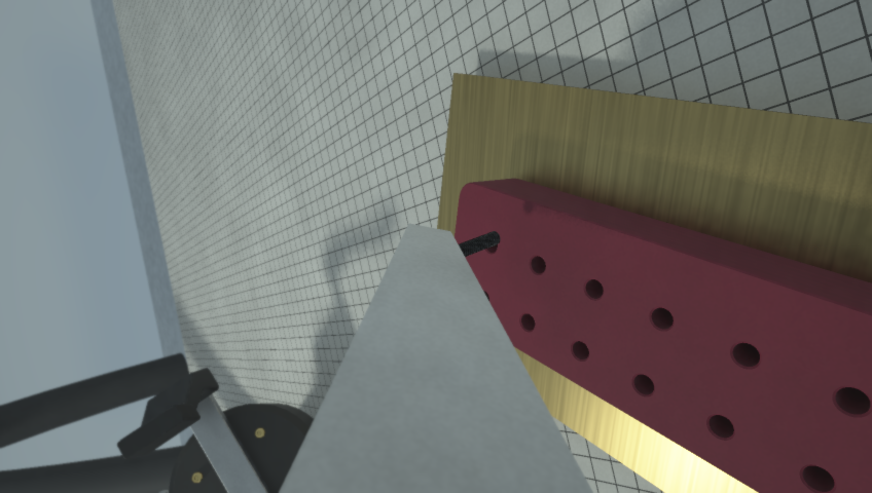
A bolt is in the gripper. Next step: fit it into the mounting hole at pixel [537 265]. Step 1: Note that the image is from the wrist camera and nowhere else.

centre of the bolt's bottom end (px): (495, 237)
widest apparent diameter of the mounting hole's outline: 18 px
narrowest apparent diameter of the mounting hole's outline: 14 px
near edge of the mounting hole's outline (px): (544, 263)
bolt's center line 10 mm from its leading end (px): (469, 247)
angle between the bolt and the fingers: 52 degrees
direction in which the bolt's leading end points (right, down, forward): [0.77, -0.28, 0.57]
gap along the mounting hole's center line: 10.9 mm
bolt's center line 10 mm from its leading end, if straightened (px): (470, 242)
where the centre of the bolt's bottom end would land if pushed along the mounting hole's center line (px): (520, 232)

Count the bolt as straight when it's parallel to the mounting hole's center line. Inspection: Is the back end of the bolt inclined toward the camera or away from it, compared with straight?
The back end is inclined 7° away from the camera.

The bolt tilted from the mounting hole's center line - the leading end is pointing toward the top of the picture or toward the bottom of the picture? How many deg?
up, 7 degrees

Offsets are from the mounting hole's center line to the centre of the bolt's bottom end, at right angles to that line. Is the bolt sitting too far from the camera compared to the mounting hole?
Yes
